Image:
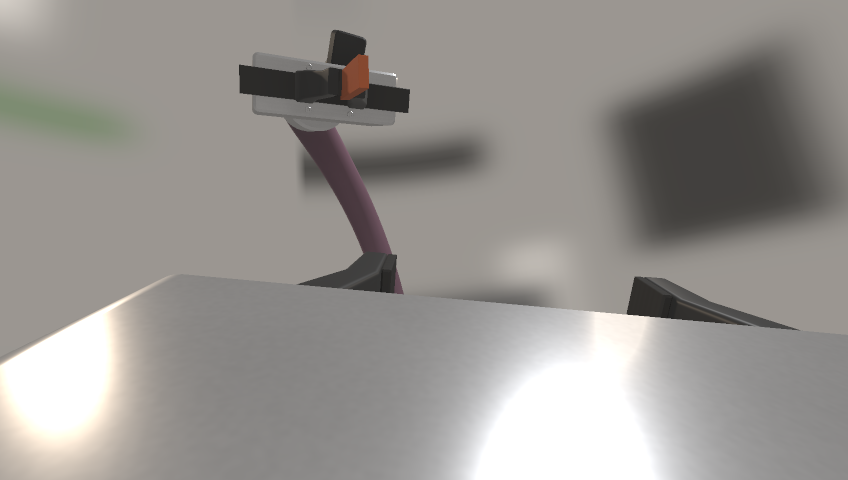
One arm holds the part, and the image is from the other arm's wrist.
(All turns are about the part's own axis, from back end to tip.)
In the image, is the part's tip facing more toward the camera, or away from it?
toward
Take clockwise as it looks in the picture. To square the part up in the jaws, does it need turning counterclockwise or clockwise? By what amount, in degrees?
4° clockwise
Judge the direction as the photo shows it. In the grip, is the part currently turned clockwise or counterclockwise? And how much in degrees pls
4° counterclockwise
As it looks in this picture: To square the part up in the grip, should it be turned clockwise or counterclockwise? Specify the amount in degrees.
4° clockwise
